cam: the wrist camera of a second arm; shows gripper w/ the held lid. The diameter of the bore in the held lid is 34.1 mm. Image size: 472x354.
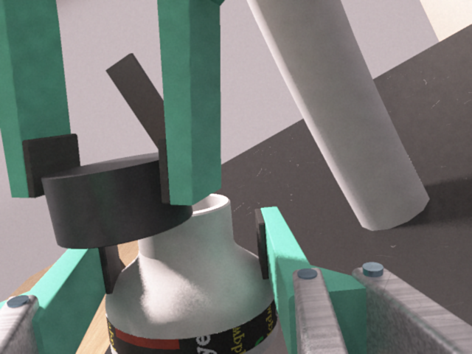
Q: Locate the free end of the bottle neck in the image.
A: (182, 203)
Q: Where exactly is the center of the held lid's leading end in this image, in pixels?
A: (127, 225)
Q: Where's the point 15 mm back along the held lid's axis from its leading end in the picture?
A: (116, 174)
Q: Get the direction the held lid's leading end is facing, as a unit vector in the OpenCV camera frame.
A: [0.17, 0.97, 0.15]
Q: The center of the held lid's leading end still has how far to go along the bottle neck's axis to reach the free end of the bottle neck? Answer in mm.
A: 2 mm
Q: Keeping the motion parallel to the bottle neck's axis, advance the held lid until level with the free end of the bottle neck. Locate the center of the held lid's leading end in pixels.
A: (128, 231)
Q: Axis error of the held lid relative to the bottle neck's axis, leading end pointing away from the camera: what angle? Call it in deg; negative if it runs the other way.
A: -2
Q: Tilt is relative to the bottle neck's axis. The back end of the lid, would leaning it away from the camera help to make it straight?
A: No
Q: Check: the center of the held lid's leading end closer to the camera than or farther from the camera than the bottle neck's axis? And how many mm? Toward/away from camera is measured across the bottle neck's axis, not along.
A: Closer, 26 mm
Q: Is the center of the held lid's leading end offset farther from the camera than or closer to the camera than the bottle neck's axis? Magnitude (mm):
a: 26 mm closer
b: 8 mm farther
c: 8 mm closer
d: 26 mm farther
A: a
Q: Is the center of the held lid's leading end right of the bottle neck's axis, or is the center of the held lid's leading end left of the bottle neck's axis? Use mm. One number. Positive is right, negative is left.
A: -18
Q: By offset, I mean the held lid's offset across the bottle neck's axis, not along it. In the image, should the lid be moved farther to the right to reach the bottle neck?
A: Yes
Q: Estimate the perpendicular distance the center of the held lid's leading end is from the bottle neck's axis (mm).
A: 32 mm
